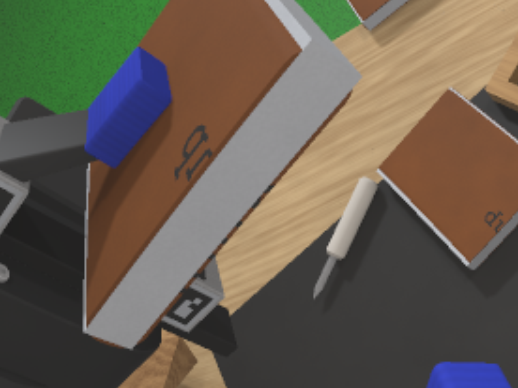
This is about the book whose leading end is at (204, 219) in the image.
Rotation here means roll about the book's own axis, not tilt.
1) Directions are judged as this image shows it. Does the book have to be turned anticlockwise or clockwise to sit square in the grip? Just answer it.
clockwise
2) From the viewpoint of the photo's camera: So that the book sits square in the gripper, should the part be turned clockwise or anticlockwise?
clockwise
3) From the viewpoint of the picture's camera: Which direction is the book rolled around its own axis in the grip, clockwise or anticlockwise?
anticlockwise
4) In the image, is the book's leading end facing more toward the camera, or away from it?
toward
